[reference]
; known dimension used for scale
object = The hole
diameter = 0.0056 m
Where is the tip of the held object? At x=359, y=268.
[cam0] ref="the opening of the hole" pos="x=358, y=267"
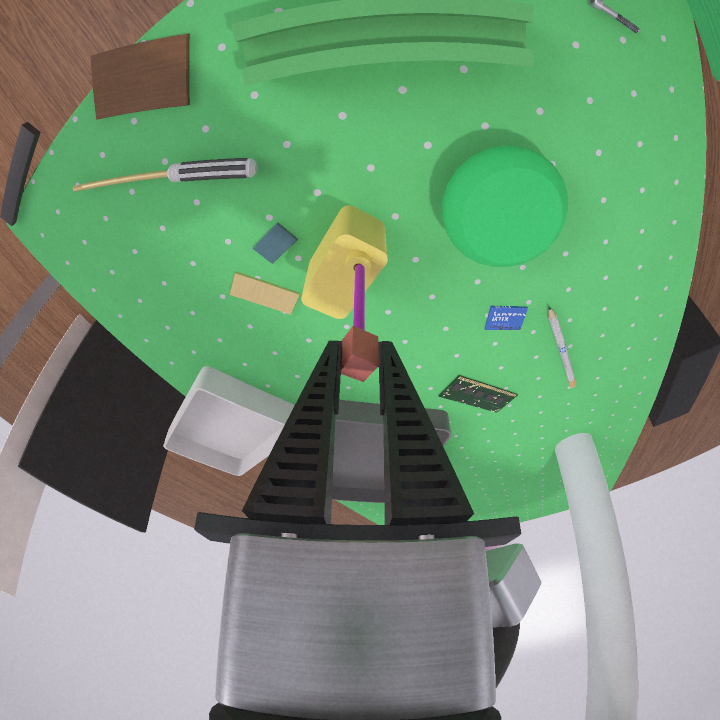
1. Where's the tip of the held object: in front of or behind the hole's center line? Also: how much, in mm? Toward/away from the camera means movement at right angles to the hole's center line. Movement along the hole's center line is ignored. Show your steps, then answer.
Tip at x=359, y=268, hole at x=358, y=267
Gap along the axis ≈ 3.8 mm
Pushed straight in, it lands at x=360, y=264
Its miss has a component of 3.4 px toward the viewer
Scale that way ≈ 1.57 px/mm
Offset = 3.4 / 1.57 = 2.2 mm
Answer: in front, 2.2 mm
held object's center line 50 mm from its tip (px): x=358, y=335
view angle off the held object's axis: 33 degrees
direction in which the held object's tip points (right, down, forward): [0.01, -0.75, 0.66]
